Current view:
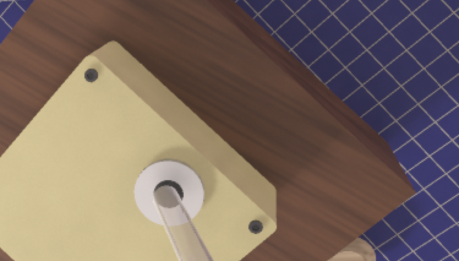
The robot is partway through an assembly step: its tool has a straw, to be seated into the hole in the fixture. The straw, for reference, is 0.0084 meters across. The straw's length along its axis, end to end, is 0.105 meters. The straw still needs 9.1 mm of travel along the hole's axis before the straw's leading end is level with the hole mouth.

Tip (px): [165, 197]
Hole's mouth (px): [168, 194]
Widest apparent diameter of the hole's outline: 30 px
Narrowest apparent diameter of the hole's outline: 28 px
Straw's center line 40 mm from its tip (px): [192, 253]
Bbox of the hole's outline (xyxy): [153, 180, 183, 207]
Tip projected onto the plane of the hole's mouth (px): [169, 188]
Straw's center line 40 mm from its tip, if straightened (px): [145, 245]

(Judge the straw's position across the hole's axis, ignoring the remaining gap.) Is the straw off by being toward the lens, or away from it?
Toward the lens, 2 mm.

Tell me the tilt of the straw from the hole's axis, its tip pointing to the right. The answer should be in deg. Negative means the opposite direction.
-18
